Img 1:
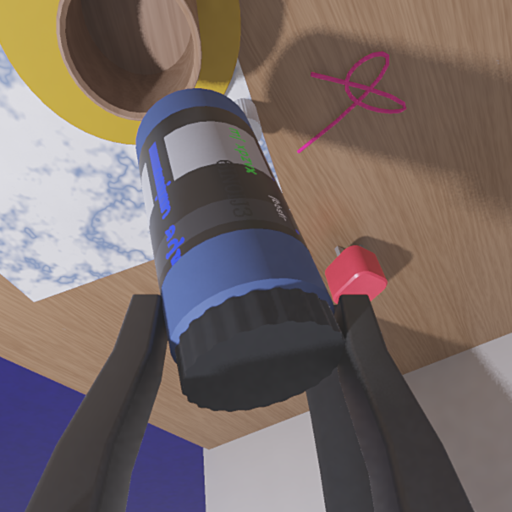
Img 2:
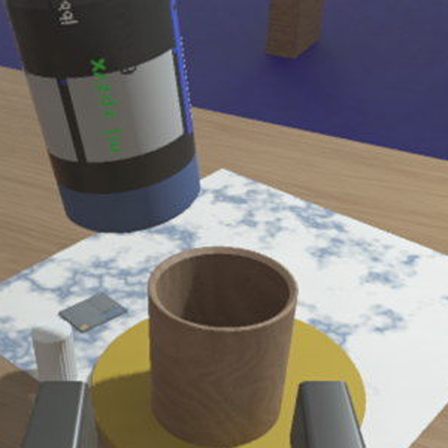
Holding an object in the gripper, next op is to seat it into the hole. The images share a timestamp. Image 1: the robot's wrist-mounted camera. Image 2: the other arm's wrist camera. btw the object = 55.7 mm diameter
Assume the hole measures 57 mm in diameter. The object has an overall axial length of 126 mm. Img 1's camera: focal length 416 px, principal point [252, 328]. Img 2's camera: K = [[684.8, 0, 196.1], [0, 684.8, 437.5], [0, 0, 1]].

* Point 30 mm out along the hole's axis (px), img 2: [226, 218]
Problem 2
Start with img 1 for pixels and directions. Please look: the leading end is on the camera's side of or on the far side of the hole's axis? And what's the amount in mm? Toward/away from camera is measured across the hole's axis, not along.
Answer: 26 mm to the far side
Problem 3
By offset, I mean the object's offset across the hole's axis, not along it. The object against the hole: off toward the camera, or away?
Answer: away
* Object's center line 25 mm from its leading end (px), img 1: [205, 178]
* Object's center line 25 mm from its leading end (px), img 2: [120, 138]
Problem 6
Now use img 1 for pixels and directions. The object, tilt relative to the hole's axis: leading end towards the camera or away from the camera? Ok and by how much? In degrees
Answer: 2° towards
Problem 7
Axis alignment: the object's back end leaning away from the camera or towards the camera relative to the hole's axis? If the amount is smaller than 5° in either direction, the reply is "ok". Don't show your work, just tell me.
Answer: ok
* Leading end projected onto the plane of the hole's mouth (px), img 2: [136, 264]
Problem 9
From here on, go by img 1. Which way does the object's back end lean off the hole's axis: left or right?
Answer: Right
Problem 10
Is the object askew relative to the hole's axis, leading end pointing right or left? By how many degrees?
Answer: 9° left
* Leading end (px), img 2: [133, 200]
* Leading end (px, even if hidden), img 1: [195, 147]
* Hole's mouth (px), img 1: [131, 50]
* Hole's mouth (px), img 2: [223, 284]
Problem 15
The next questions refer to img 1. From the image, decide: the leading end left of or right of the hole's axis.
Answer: Right
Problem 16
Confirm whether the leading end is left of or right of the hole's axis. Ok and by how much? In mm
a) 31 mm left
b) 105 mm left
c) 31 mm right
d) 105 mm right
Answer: c
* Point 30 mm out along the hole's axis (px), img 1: [127, 76]
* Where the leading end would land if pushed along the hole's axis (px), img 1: [193, 118]
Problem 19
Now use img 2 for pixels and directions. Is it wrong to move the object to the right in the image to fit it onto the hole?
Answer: No
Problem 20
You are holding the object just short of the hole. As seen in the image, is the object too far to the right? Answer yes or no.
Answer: No
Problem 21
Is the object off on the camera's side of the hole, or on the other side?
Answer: the other side
